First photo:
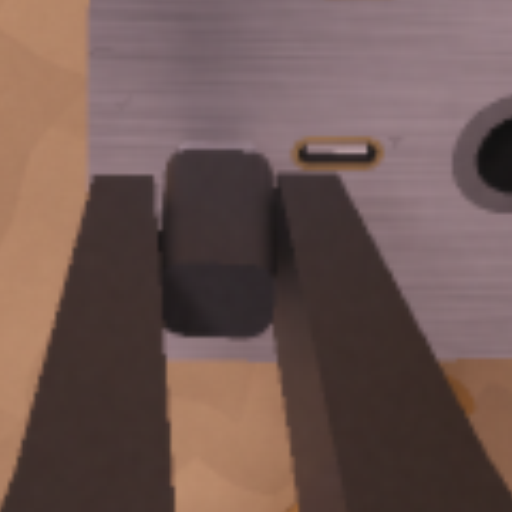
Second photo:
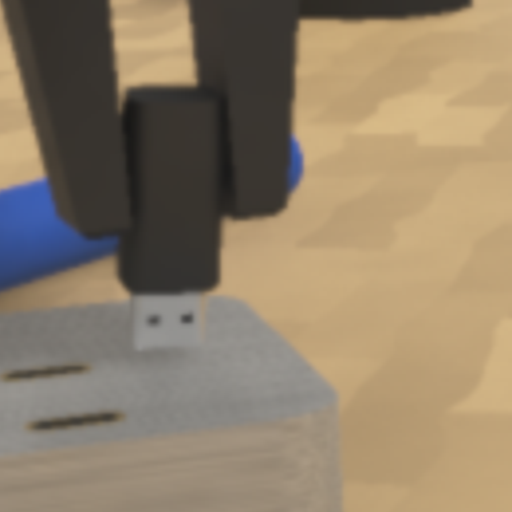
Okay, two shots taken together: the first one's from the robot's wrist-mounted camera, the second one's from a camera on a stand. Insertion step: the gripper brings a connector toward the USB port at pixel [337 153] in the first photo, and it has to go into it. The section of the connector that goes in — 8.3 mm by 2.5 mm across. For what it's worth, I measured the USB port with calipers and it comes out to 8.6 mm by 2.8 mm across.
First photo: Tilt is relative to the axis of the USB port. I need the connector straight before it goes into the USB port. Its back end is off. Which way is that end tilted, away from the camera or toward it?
Toward the camera.
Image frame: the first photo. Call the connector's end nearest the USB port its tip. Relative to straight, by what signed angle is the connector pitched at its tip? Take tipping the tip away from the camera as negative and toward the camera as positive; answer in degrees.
-6.5°
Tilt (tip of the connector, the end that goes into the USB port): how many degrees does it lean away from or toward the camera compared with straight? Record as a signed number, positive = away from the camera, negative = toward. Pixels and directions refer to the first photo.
6.5°
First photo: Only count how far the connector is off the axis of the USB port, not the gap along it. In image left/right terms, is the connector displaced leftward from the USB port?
Yes
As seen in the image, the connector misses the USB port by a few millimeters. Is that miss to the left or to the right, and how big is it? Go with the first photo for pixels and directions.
To the left, 12.3 mm
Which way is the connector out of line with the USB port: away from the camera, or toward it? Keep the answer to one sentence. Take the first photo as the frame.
It is out of line toward the camera.
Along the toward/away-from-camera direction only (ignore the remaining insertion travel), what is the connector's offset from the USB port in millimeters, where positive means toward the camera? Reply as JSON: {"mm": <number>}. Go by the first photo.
{"mm": 3.9}
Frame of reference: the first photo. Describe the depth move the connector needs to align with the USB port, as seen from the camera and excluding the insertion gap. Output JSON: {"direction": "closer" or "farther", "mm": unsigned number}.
{"direction": "farther", "mm": 3.9}
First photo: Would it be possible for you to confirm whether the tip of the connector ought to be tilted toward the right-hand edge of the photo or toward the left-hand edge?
It ought to be tilted toward the left-hand edge.
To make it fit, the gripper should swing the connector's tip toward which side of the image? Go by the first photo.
Left
